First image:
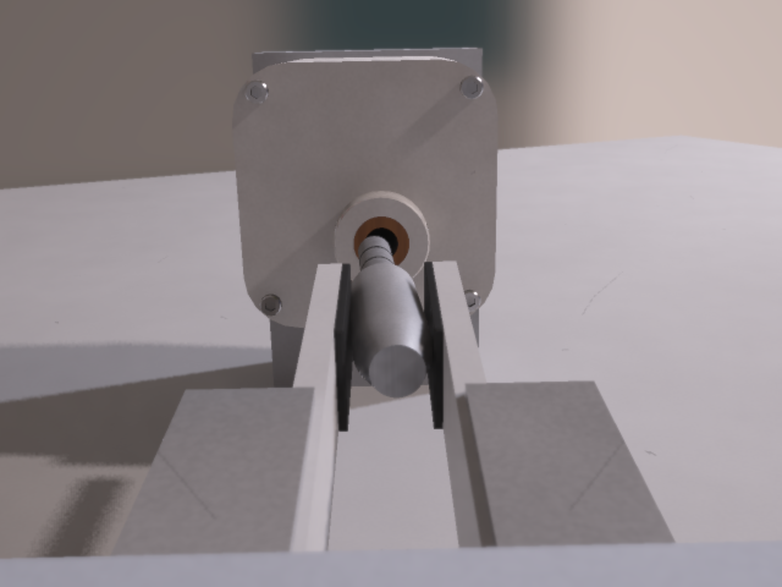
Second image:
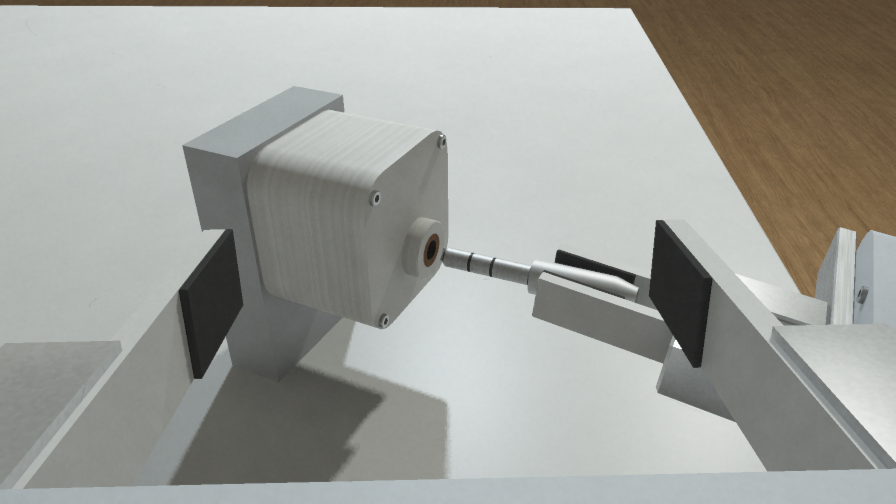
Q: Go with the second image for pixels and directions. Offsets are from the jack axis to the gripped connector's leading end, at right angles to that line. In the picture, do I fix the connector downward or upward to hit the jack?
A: Fix it upward in the picture.
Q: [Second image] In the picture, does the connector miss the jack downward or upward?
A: It misses downward in the picture.
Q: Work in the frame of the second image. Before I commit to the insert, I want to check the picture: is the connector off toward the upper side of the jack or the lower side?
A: It's off toward the lower side in the picture.
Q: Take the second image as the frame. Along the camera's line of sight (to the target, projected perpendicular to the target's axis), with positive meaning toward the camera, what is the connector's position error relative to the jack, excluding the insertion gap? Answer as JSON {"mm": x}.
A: {"mm": 1.2}
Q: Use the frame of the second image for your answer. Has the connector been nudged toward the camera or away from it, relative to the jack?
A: Toward it
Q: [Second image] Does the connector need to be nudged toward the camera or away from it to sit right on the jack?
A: Away from it
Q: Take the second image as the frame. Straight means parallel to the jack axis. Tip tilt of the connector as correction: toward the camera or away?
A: As correction, the tip should be tilted 2.6° away from the camera.
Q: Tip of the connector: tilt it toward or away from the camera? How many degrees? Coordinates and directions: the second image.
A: Away, 2.6°
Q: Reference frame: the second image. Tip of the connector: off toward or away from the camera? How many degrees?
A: Toward, 2.6°
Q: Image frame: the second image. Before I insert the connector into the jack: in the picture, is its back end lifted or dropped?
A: Lifted
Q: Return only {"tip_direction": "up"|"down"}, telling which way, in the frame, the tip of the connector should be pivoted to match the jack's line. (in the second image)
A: {"tip_direction": "up"}
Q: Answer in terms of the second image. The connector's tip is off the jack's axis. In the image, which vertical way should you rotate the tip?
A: Up
